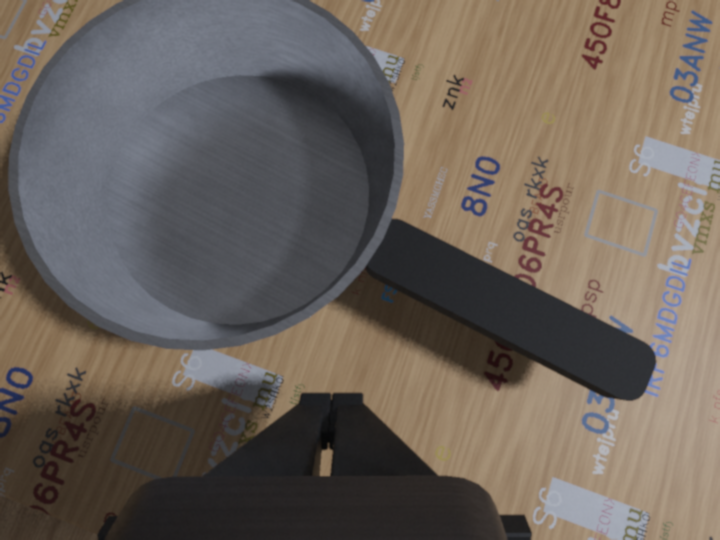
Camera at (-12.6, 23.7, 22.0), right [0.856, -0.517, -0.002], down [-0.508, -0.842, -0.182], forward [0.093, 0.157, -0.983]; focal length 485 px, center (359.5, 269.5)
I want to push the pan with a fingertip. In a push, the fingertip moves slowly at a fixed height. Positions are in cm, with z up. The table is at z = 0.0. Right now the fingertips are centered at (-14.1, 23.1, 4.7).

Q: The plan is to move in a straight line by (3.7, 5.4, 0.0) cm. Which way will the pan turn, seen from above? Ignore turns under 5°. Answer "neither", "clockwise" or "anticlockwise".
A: anticlockwise

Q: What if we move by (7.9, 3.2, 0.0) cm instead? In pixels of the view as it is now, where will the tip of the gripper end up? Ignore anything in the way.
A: (472, 209)

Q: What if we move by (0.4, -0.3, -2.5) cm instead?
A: (347, 397)

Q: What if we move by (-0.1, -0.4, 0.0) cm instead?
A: (334, 413)

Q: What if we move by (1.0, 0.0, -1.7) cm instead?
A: (357, 383)

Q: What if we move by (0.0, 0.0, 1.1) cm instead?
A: (330, 403)

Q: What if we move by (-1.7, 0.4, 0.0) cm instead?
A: (285, 416)

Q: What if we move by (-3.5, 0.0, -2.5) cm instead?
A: (258, 443)

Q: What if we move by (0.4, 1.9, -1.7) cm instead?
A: (320, 348)
